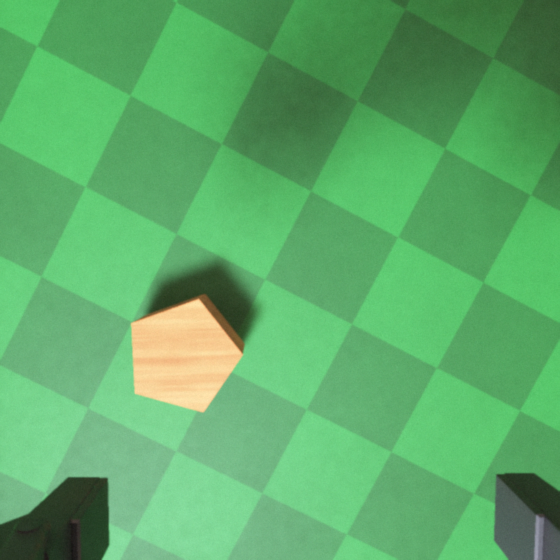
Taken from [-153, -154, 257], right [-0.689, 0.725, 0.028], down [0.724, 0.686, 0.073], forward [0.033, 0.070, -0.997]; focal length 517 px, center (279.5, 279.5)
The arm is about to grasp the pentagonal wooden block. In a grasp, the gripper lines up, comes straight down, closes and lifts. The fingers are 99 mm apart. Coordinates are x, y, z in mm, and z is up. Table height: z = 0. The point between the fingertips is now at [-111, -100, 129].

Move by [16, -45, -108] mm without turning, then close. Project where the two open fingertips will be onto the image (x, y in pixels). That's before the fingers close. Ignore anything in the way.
[83, 349] and [299, 349]

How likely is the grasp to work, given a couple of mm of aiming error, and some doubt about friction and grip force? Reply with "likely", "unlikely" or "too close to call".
likely
